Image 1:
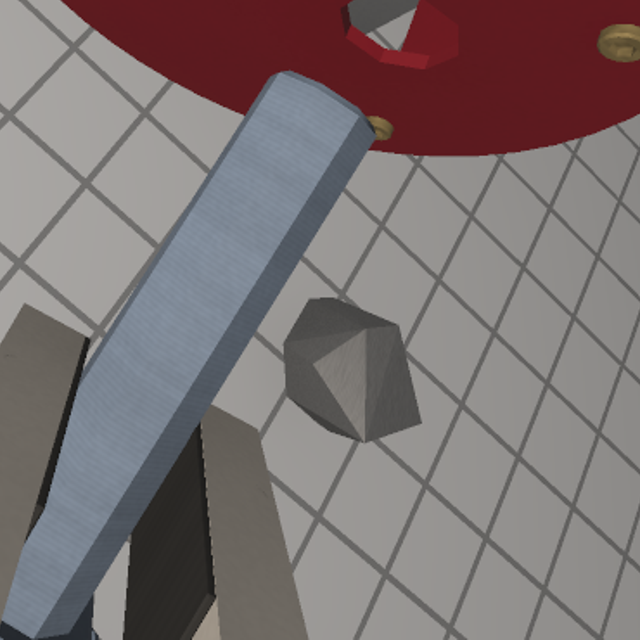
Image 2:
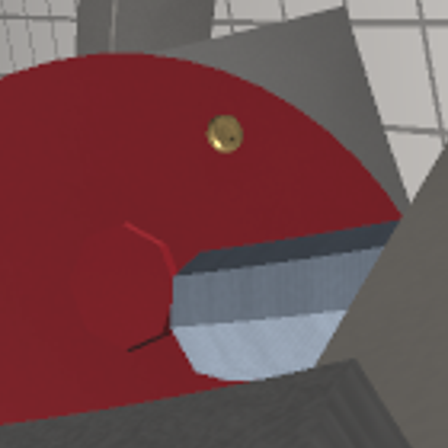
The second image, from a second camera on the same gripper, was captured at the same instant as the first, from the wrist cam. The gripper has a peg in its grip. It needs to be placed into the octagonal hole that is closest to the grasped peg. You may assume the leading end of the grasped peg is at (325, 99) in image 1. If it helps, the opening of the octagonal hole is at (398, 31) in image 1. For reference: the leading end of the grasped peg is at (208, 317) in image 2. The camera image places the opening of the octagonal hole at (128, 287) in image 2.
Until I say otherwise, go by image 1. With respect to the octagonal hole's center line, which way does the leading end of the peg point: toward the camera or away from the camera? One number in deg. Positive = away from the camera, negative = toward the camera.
-17

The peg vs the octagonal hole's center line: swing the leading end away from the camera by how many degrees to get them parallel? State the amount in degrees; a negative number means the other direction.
+17

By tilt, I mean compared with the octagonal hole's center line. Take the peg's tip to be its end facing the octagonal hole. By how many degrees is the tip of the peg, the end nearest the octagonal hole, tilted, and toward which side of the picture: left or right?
10° to the right

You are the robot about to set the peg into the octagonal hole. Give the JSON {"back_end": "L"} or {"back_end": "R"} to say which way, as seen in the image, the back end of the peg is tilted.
{"back_end": "L"}

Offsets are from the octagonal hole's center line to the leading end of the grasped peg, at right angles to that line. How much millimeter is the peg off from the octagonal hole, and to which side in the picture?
5 mm to the left

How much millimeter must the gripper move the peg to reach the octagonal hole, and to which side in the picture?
5 mm to the right
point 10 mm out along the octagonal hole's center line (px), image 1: (372, 102)
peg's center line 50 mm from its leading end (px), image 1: (76, 496)
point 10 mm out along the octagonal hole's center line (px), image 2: (167, 289)
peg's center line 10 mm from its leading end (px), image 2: (283, 309)
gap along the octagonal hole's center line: 11 mm
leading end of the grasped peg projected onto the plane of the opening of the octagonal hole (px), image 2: (160, 313)
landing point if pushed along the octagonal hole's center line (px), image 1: (357, 20)

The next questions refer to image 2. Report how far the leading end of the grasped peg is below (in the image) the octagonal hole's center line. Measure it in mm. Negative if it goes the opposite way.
+3

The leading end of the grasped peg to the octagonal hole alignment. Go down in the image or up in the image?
up
